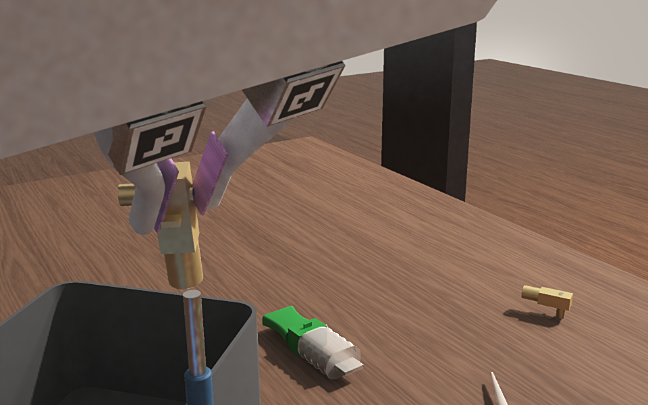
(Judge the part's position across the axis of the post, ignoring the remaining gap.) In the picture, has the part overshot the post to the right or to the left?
It has overshot to the left.
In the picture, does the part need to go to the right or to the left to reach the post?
It needs to go to the right.
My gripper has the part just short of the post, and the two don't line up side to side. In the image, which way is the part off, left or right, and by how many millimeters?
Left, 1.4 mm
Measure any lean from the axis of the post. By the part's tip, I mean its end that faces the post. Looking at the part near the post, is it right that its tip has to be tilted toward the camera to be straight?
Yes
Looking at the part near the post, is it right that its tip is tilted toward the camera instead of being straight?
No
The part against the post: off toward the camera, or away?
toward the camera
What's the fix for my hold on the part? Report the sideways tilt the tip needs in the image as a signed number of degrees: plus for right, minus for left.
-4°
